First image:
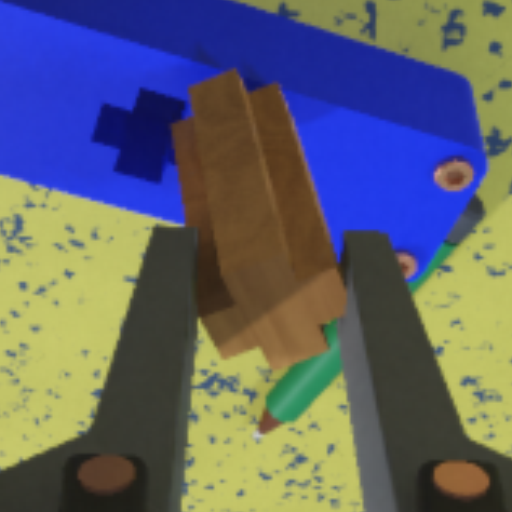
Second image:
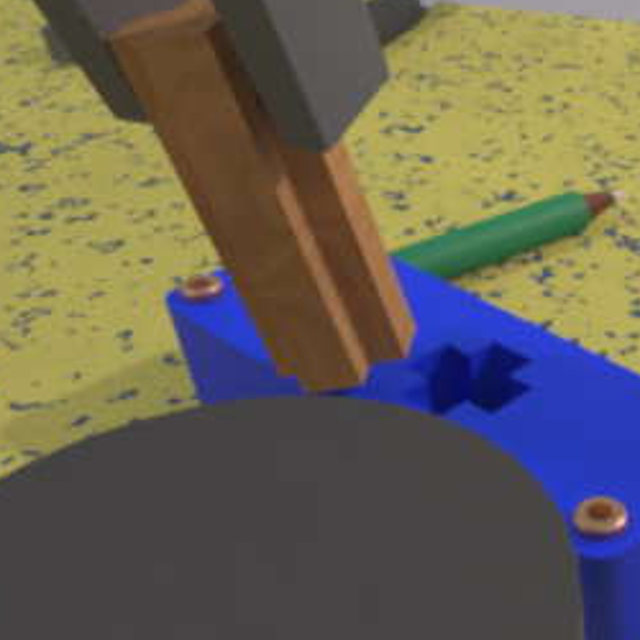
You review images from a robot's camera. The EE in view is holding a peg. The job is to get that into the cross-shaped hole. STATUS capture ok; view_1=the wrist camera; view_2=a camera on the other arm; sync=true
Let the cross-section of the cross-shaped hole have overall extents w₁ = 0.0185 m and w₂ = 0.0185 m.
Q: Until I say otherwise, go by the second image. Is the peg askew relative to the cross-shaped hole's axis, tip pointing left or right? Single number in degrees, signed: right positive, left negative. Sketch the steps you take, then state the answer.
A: Tip at (349, 352)
30 mm back along its center line: (258, 149)
If it were straight, that would be at (303, 144)
The difference has a component of 46.4 px left
At about 8.62 px/mm, that's 46.4 / 8.62 = 5.4 mm
Its tail end leans asin(5.4 / 30) = 10° that way, so its tip points right
So: 10
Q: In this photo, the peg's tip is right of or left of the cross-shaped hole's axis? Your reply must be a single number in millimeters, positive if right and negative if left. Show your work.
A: Tip at (349, 352), cross-shaped hole at (468, 377)
Gap along the axis ≈ 5.4 mm
Pushed straight in, it lands at (356, 383)
Its miss has a component of 111.3 px left
Scale that way ≈ 7.07 px/mm
Offset = 111.3 / 7.07 = 15.7 mm
So: -15.7
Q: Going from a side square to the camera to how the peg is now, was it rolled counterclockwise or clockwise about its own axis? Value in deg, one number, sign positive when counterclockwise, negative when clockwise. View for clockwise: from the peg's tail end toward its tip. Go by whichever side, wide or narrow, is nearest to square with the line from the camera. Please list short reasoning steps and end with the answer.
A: Across its tip, its midline runs from (288, 361) to (411, 342)
Square to the camera, that would run from (286, 376) to (410, 329)
So it's rolled about 25° clockwise
So: -25
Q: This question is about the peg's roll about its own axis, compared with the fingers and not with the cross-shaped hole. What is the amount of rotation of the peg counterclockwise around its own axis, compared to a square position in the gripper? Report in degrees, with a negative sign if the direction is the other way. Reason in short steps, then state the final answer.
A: Across its tip, its midline runs from (288, 361) to (411, 342)
Square in the fingers, that would run from (299, 347) to (401, 357)
So it's rolled about 22° counterclockwise
So: 22
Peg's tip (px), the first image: (232, 123)
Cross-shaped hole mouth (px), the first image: (150, 137)
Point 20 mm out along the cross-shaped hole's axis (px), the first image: (136, 215)
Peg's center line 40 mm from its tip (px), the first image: (270, 284)
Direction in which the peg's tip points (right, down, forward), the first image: [-0.15, -0.61, 0.78]
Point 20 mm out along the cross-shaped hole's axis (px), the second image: (451, 253)
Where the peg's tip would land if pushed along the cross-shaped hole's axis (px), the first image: (234, 103)
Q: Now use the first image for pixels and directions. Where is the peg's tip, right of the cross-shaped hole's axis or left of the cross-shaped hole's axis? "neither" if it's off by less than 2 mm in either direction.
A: Right
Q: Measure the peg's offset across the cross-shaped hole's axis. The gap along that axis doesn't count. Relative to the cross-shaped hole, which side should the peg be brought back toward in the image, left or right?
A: Left
